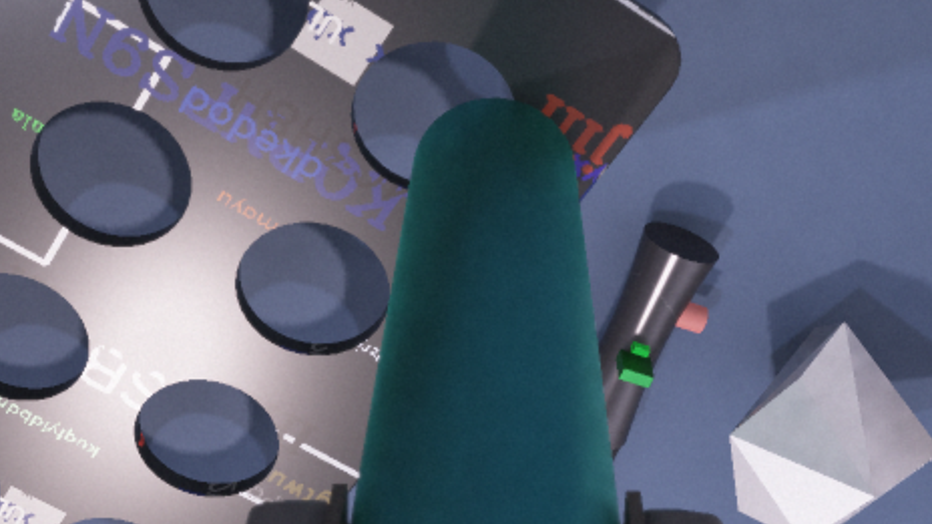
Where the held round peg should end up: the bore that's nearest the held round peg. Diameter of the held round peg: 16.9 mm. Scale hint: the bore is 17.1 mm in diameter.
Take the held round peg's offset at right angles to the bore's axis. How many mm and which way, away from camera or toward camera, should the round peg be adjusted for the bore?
4.9 mm toward the camera.
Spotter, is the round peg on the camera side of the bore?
No
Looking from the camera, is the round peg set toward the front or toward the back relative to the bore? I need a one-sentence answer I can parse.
It is set toward the back.
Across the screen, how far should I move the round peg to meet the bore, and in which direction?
6.7 mm to the left
